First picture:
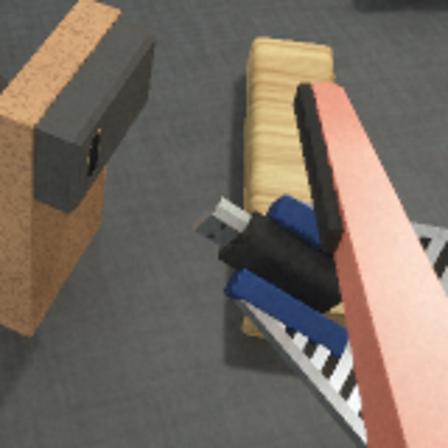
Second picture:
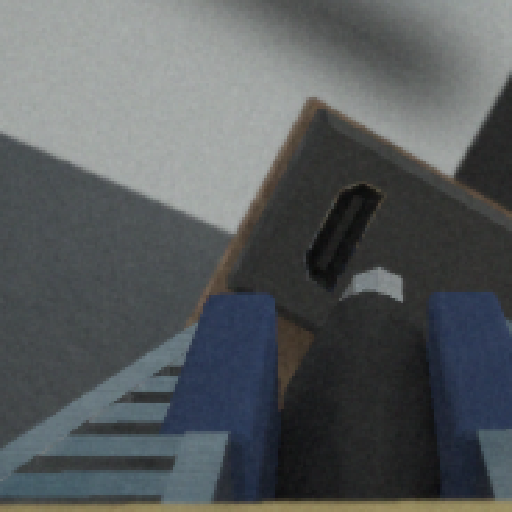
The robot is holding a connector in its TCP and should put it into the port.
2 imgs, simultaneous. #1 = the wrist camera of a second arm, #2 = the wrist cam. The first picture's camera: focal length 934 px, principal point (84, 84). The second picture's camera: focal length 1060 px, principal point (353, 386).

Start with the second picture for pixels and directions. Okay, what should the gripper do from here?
Swing the connector's back end 6.1 degrees right and 20.4 degrees up in the image, pivoting on its tip. Twist it 3.0 degrees clockwise, as seen from its back end. Shift the connector 2.2 mm right and 5.6 mm up in the image. Then slide it straight in.
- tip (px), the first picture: (205, 215)
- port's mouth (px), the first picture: (93, 155)
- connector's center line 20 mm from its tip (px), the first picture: (272, 257)
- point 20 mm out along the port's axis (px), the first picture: (165, 185)
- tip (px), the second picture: (351, 318)
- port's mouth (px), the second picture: (340, 233)
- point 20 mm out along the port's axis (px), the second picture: (358, 252)
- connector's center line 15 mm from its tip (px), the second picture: (352, 399)
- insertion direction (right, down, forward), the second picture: [-0.12, -0.25, 0.96]
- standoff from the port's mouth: 31.2 mm
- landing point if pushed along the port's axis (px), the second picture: (324, 275)
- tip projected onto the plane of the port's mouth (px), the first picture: (93, 168)
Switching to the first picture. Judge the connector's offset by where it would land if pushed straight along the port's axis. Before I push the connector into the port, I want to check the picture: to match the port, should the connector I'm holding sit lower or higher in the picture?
higher
